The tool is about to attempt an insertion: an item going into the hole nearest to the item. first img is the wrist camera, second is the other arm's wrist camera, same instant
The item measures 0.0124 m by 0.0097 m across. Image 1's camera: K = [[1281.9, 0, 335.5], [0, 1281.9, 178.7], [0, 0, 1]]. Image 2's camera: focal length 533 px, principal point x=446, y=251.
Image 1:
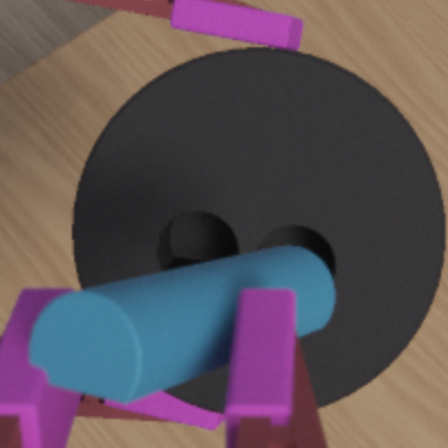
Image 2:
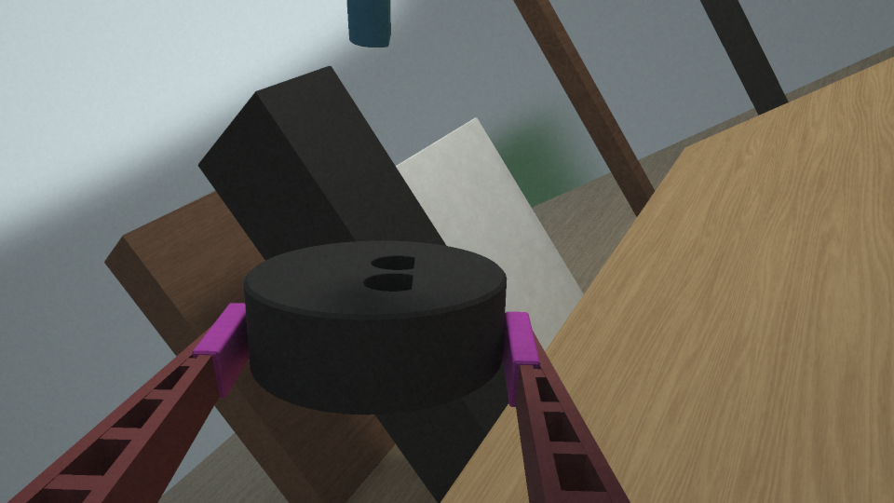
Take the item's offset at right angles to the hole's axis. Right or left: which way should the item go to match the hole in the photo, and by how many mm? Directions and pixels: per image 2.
Right, 5.3 mm
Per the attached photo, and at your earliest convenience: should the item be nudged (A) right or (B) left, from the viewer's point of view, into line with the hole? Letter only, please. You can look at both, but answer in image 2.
A
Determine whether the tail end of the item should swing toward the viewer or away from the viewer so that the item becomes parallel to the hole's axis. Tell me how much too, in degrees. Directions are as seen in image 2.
away, 22°
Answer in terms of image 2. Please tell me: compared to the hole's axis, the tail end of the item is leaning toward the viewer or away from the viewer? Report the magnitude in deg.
toward, 22°
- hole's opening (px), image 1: x=294, y=266
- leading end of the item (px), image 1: x=291, y=293
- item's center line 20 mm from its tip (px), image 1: x=221, y=314
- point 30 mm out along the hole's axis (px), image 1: x=289, y=297
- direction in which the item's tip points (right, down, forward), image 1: [0.37, -0.04, 0.93]
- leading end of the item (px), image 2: x=375, y=40
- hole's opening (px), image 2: x=397, y=262
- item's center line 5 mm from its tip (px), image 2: x=374, y=18
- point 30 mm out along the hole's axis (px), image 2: x=397, y=148
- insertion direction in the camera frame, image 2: [-0.02, 0.97, 0.25]
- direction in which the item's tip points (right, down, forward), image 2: [-0.04, 0.80, 0.60]
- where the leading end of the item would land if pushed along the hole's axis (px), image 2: x=377, y=261
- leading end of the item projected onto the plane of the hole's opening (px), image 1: x=299, y=235
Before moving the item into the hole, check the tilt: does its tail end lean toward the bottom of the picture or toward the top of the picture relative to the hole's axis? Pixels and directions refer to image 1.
up
